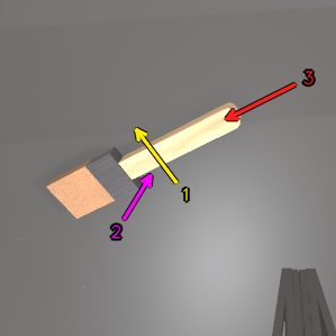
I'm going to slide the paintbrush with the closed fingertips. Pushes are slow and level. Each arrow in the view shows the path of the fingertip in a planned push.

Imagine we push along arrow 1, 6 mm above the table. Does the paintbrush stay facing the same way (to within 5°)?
No.
